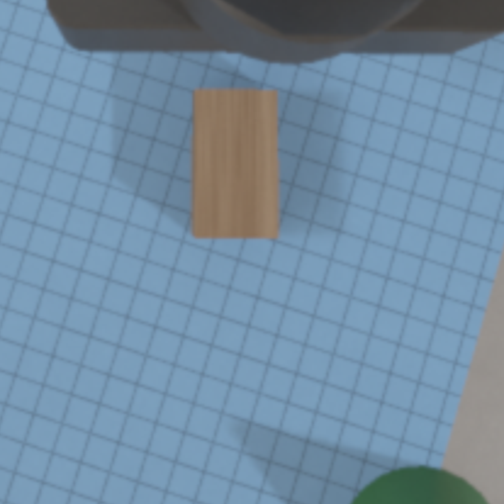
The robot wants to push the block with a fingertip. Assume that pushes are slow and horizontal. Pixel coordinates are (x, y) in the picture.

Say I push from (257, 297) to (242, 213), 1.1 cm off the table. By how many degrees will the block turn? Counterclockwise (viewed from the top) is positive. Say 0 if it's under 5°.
0
